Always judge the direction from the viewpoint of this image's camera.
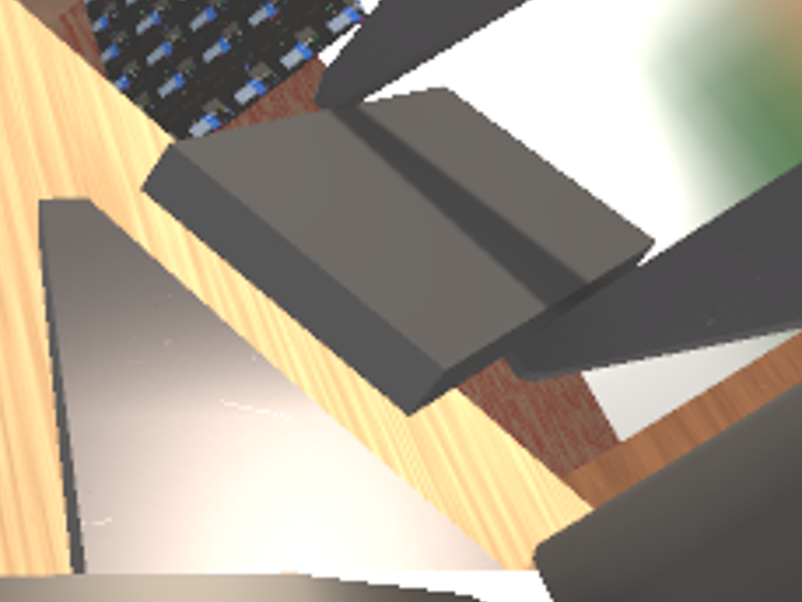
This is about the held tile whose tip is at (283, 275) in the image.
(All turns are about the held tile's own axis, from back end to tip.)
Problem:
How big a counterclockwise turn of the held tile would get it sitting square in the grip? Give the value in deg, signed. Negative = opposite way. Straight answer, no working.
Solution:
-16

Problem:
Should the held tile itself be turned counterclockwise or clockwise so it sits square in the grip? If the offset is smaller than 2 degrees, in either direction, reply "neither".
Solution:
clockwise
